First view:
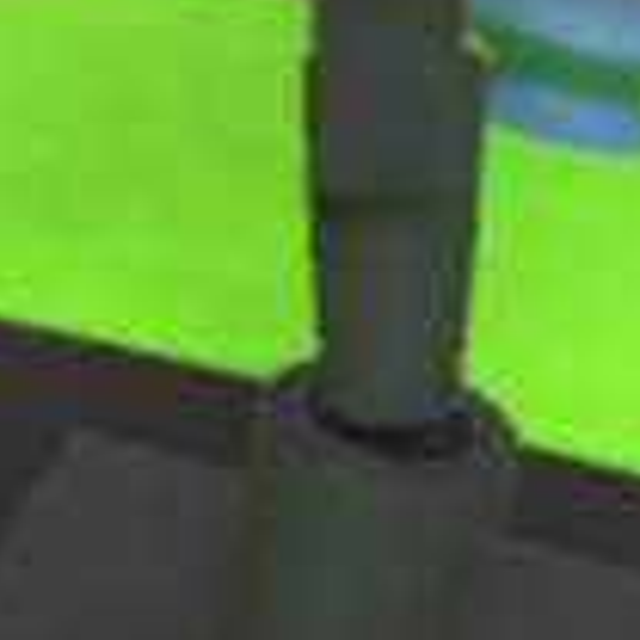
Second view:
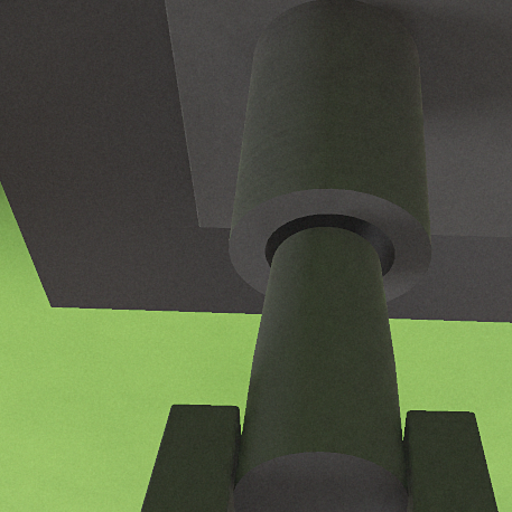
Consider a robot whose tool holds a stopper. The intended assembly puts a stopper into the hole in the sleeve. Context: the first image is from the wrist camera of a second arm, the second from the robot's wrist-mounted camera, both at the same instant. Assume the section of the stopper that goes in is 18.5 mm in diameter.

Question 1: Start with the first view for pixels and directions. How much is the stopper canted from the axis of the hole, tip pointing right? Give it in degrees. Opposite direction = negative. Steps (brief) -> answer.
Tip at [390, 393]
20 mm back along its center line: [393, 225]
If it were straight, that would be at [427, 231]
The difference has a component of 34.6 px left
At about 9.37 px/mm, that's 34.6 / 9.37 = 3.7 mm
Its rear end leans asin(3.7 / 20) = 11° that way, so its tip points right
Answer: 11
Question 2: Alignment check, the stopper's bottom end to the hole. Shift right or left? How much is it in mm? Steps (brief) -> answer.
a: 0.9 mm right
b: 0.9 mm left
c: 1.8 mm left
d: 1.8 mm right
Tip at [390, 393], hole at [392, 416]
Gap along the axis ≈ 3.0 mm
Pushed straight in, it lands at [384, 416]
Its miss has a component of 7.7 px left
Scale that way ≈ 8.83 px/mm
Offset = 7.7 / 8.83 = 0.9 mm
Answer: a
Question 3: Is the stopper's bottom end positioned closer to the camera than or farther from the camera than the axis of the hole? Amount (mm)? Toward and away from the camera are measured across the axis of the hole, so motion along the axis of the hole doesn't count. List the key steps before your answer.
The first view: tip at [390, 393], hole at [392, 416]
The second view: tip at [326, 267], hole at [329, 255]
Let g be the gap along the axis, d the offset away from the first view's camera, and s the offset to the right in the first view
s ≈ -0.9 mm
In the first view it looks 2.4 mm out along the axis: 0.89 g + 0.46 d = 2.4
In the second view it looks -0.5 mm across the axis (right is positive): 1.0 d + 0.02 s = -0.5
Solving: g = 2.9 mm, d = -0.5 mm
Answer: 0.5 mm closer
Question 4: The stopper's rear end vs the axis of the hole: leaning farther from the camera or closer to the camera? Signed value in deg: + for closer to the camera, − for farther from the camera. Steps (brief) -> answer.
If it were straight, the stopper would be seen about 63° from end-on
It's seen about 64° from end-on
Its rear end leans 64 - 63 = 1° farther from the camera, so its tip points closer to the camera
Answer: -1
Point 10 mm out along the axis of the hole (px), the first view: [411, 338]
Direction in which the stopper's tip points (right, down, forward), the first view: [0.04, 0.87, 0.50]
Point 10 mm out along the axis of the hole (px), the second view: [328, 312]
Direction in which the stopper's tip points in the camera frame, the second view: [0.02, -0.61, 0.79]
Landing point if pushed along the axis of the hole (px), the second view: [326, 251]
